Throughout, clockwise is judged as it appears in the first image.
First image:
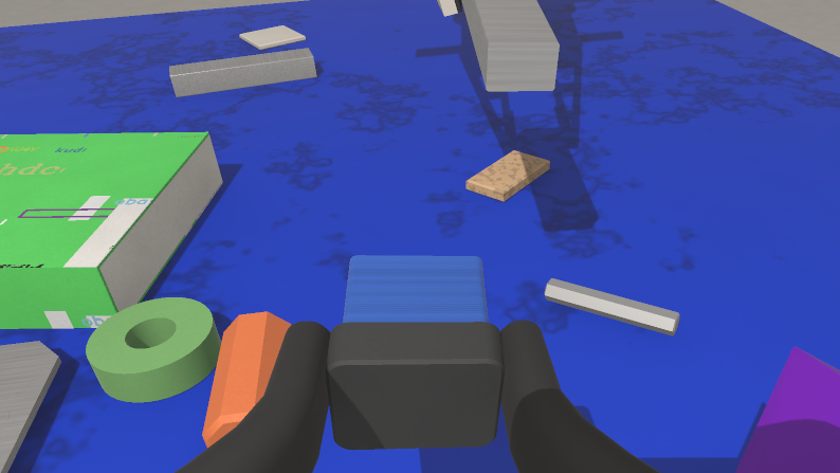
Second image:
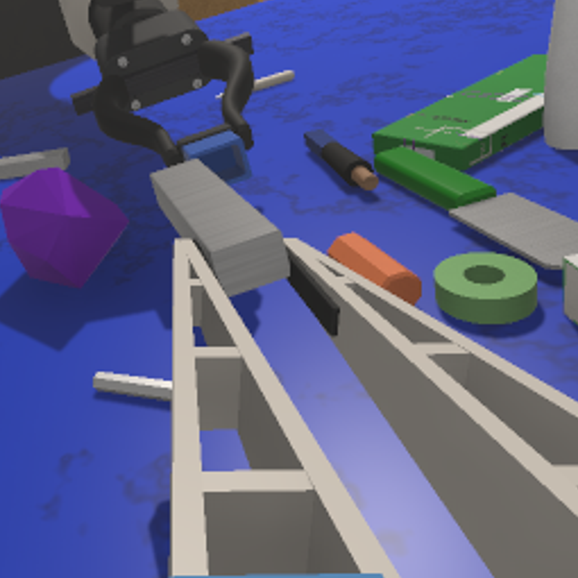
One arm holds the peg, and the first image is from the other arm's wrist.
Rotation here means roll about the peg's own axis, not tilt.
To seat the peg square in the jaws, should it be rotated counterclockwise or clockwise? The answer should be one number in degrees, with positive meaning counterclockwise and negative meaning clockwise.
+17
